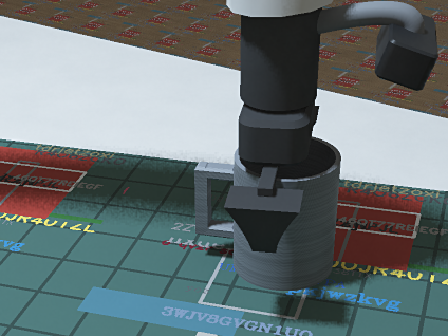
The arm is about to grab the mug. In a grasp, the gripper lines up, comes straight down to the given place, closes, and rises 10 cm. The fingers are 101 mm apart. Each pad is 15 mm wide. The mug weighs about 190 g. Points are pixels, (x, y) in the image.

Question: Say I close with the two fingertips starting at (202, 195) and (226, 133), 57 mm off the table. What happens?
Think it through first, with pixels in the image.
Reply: Way in: clear.
The fingers overlap it by 16 mm from their tips.
Width at the pads: 19 mm
Once gripped, the pads press on it head-on.
Weight: about 190 g
Center of mass: (275, 217), 51 mm horizontally from the middle of where it's gripped
The pads can hold that.
Answer: It's held firmly, and lifts cleanly.
